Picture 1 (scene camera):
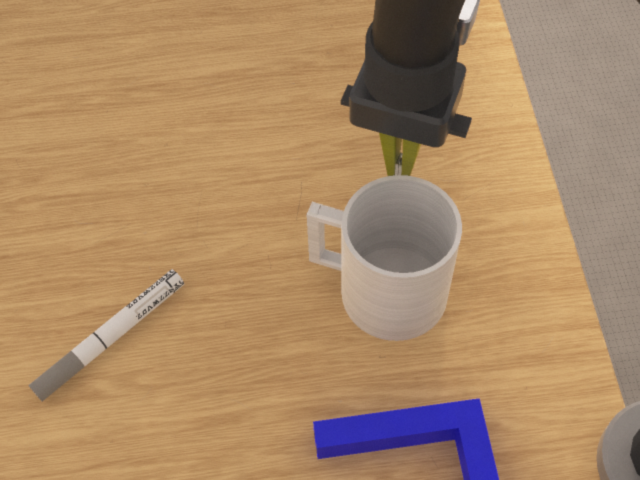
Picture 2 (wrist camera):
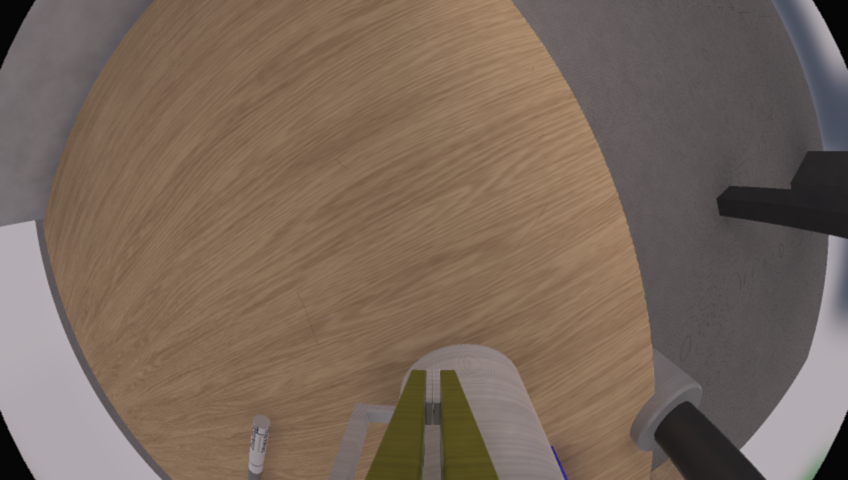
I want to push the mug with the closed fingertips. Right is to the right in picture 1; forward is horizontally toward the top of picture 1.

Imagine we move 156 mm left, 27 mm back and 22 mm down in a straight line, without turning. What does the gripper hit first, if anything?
Nothing
